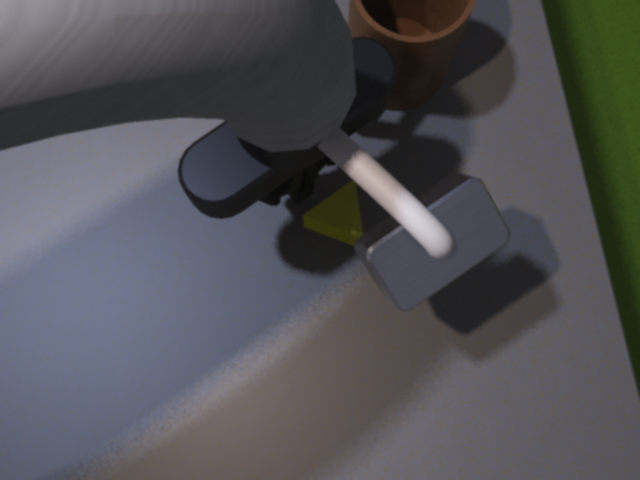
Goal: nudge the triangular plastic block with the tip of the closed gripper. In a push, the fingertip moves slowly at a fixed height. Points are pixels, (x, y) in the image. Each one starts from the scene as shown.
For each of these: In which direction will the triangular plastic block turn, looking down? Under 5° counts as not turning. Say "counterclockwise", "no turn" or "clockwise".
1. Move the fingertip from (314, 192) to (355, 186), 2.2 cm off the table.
clockwise
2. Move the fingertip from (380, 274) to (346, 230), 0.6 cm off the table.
no turn
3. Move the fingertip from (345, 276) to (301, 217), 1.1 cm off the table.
clockwise
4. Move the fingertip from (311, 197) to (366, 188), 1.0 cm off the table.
clockwise
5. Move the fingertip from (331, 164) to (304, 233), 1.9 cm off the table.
counterclockwise
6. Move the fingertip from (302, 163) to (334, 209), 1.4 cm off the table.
no turn
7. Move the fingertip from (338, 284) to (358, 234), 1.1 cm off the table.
counterclockwise
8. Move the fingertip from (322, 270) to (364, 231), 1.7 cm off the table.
counterclockwise
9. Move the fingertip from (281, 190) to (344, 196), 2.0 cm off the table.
clockwise
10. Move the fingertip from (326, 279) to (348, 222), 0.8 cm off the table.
counterclockwise
